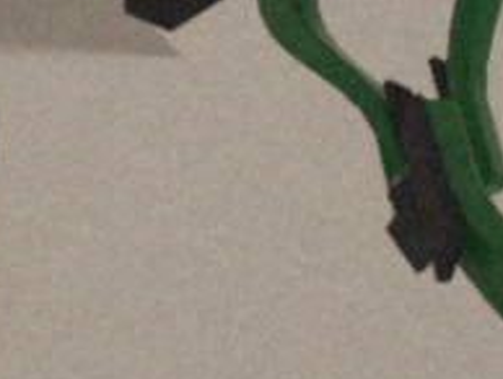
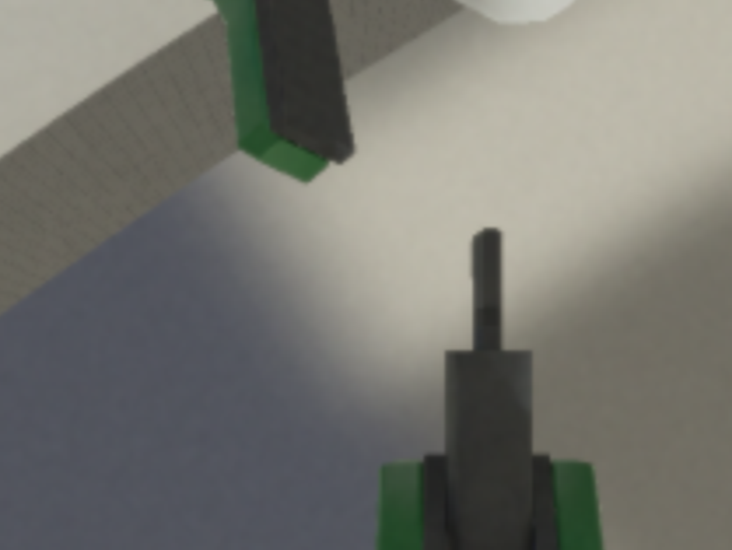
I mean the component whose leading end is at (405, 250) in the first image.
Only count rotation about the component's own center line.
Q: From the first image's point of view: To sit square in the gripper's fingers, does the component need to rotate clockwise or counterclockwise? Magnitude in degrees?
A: clockwise, 5.6 degrees
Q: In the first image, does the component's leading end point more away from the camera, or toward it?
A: toward
